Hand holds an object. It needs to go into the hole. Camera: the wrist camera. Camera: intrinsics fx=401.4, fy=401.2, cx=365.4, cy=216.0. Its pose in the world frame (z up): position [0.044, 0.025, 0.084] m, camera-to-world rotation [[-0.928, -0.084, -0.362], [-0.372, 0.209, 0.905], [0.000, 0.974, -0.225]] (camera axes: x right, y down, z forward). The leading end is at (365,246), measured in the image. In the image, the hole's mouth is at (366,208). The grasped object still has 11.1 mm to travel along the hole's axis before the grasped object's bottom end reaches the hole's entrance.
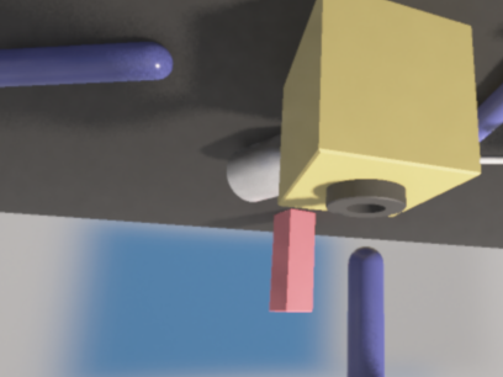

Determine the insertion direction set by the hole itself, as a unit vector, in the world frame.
[0.00, 0.00, -1.00]
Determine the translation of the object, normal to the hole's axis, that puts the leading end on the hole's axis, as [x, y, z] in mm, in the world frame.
[2.2, -5.6, 0.0]
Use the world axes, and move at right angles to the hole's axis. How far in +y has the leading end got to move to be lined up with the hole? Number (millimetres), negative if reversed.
-5.6
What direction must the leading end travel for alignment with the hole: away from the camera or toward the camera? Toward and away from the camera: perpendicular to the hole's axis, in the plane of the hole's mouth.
Toward
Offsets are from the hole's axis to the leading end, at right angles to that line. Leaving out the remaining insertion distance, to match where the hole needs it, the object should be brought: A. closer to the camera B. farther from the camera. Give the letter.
A
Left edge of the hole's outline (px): (346,208)
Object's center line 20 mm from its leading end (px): (365,310)
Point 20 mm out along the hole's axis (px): (366,273)
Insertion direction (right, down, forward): [0.00, -0.97, 0.23]
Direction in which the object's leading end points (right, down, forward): [0.00, -0.97, 0.23]
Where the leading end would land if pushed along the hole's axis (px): (365,213)
